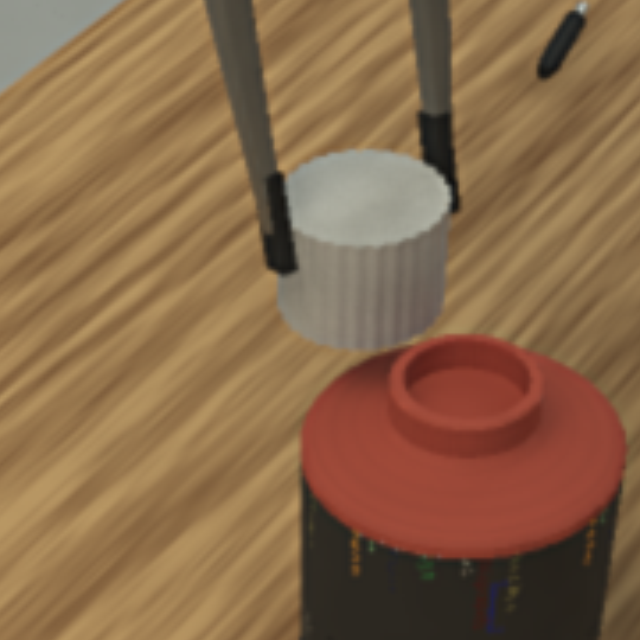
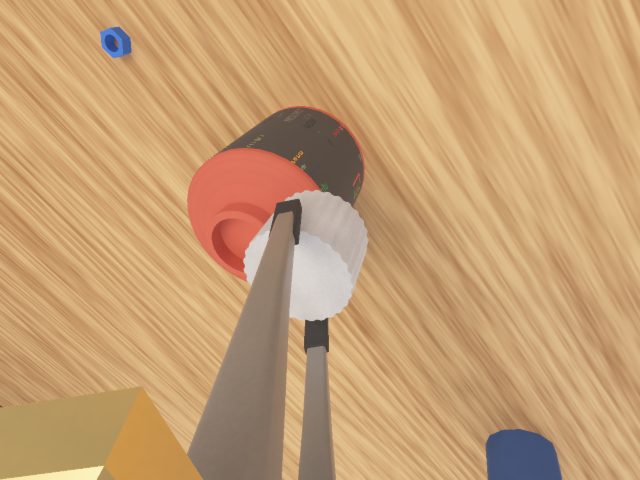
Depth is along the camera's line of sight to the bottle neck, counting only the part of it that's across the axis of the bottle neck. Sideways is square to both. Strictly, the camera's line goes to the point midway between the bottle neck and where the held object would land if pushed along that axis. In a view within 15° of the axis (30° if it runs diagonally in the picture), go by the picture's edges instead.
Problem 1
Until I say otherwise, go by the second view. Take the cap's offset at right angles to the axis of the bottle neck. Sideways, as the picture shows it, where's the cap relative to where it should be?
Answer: Too far right
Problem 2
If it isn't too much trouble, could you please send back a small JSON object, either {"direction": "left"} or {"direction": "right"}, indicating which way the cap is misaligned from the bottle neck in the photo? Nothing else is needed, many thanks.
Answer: {"direction": "right"}
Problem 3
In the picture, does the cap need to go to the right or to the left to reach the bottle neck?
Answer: It needs to go to the left.
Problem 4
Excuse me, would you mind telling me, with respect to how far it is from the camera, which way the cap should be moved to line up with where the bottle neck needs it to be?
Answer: Farther from the camera
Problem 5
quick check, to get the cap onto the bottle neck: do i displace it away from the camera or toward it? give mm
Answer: away from the camera, 32.6 mm
